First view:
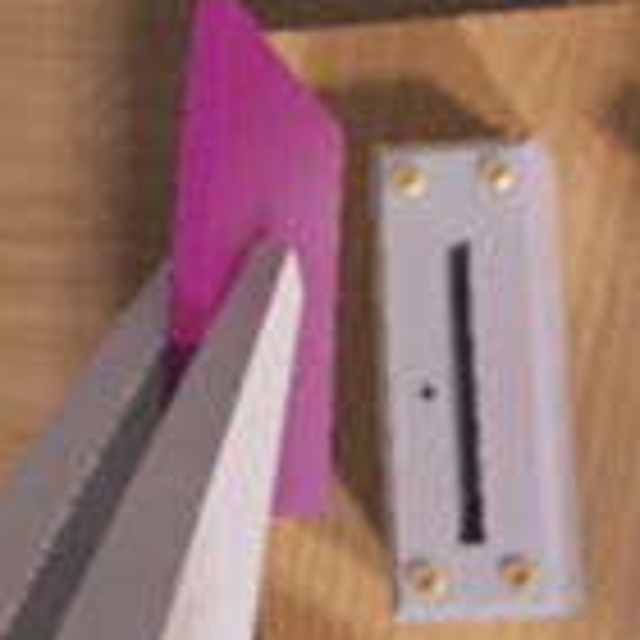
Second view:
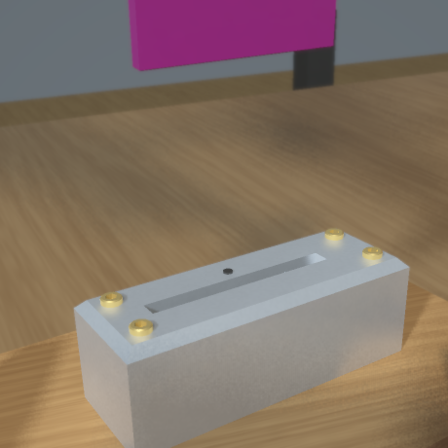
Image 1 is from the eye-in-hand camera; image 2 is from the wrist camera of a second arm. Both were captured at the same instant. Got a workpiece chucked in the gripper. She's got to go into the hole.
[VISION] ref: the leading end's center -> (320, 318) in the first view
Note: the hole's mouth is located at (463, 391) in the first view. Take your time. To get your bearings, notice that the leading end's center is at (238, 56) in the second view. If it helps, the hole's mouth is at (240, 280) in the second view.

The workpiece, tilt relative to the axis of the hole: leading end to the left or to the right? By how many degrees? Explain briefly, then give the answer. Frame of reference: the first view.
Leading end at (320, 318)
30 mm back along its center line: (237, 276)
If it were straight, that would be at (217, 269)
The difference has a component of 20.4 px to the right
At about 11.18 px/mm, that's 20.4 / 11.18 = 1.8 mm
Its back end leans asin(1.8 / 30) = 3° that way, so its leading end points to the left
Final answer: left, 3°

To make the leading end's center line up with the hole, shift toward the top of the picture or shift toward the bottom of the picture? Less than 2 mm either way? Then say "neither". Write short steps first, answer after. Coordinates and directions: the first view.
Leading end at (320, 318), hole at (463, 391)
Gap along the axis ≈ 41.2 mm
Pushed straight in, it lands at (409, 359)
Its miss has a component of 30.6 px toward the top of the picture
Scale that way ≈ 7.54 px/mm
Offset = 30.6 / 7.54 = 4.1 mm
Final answer: down

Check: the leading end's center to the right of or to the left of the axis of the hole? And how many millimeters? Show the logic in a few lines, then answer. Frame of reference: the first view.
Leading end at (320, 318), hole at (463, 391)
Gap along the axis ≈ 41.2 mm
Pushed straight in, it lands at (409, 359)
Its miss has a component of 54.5 px to the left
Scale that way ≈ 7.45 px/mm
Offset = 54.5 / 7.45 = 7.3 mm
Final answer: left, 7.3 mm

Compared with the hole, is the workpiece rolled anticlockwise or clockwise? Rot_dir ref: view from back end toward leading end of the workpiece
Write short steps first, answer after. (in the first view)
Across its leading end, its midline runs from (314, 510) to (330, 131)
Matched to the hole, that would run from (328, 510) to (316, 132)
So it's rolled about 4° clockwise
Final answer: clockwise

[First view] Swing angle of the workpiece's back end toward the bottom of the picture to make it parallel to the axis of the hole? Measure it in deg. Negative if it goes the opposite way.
-1

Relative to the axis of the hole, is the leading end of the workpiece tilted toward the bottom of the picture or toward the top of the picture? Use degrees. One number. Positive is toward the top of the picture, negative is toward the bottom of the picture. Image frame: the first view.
+1
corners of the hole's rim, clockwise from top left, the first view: (442, 241), (469, 240), (486, 544), (458, 545)
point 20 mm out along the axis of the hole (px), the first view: (430, 378)
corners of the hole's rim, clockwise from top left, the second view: (143, 305), (315, 253), (327, 259), (152, 313)
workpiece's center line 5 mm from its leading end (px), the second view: (238, 28)
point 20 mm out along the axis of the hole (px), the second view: (239, 183)
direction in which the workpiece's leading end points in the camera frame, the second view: [0.00, 0.88, 0.48]
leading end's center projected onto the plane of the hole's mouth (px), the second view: (240, 262)
